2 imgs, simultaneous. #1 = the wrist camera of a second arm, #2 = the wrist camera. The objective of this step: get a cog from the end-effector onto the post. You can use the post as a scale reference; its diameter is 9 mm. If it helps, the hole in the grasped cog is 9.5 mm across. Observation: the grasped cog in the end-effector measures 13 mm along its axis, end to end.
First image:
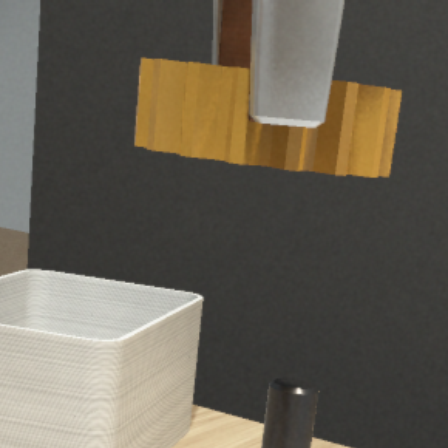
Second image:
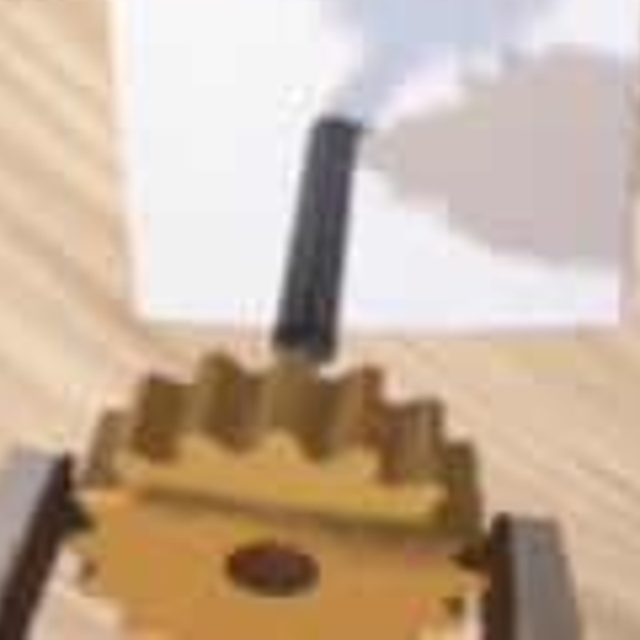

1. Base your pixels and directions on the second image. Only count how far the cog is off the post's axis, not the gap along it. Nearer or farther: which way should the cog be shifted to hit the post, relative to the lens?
Farther
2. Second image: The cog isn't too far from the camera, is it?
No, it isn't.
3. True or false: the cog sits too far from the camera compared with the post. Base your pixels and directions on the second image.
False
